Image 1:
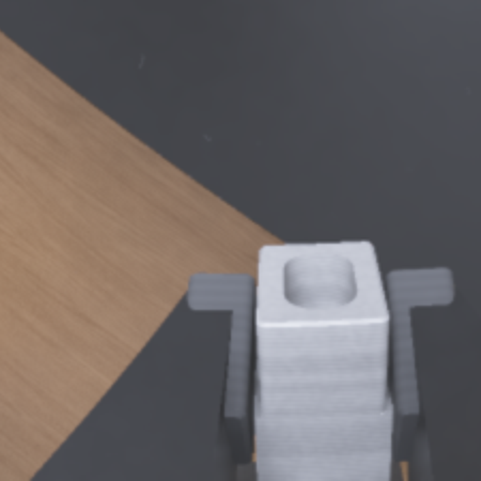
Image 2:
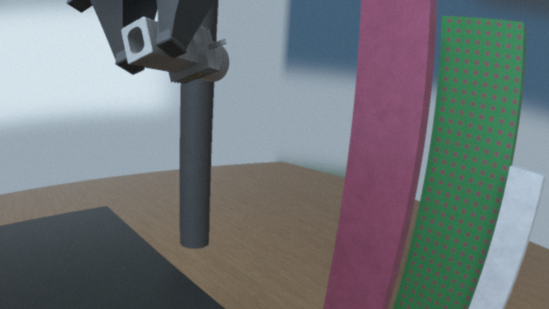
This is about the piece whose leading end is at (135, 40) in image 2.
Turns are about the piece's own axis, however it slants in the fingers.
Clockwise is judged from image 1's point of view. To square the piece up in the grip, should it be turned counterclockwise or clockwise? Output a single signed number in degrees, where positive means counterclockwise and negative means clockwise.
-2
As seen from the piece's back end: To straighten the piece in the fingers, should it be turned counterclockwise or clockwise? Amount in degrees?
2° counterclockwise
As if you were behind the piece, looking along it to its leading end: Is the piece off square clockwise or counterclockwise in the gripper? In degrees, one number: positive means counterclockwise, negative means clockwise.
-2
